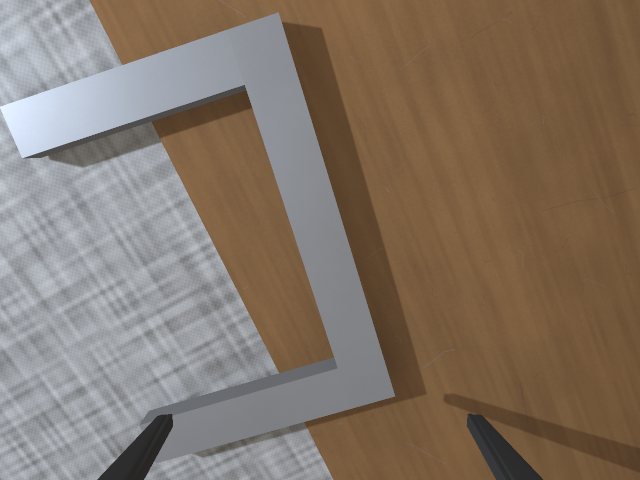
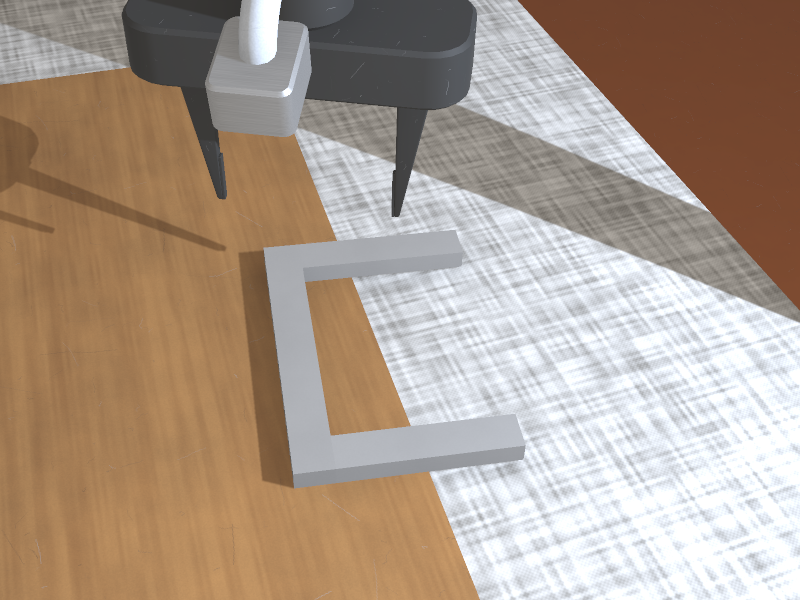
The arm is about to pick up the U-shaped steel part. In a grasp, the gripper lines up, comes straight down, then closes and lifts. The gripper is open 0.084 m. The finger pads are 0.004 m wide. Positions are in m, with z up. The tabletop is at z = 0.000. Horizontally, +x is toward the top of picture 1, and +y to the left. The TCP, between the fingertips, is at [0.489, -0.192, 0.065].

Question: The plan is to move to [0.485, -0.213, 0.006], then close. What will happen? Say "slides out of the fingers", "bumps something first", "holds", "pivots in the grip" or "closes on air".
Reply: pivots in the grip
